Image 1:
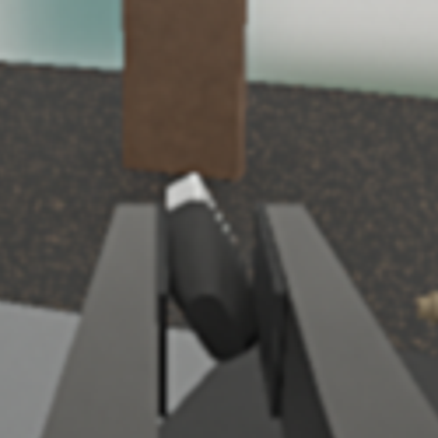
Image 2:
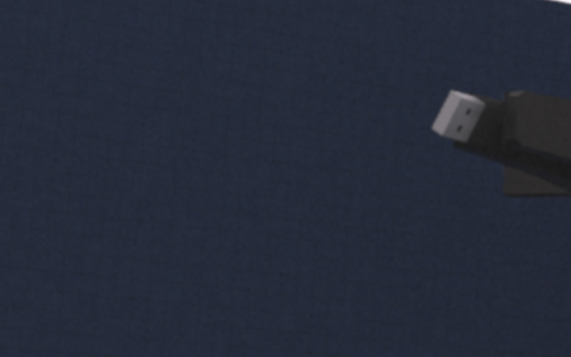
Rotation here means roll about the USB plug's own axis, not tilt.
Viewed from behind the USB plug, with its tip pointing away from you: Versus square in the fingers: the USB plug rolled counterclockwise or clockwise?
counterclockwise
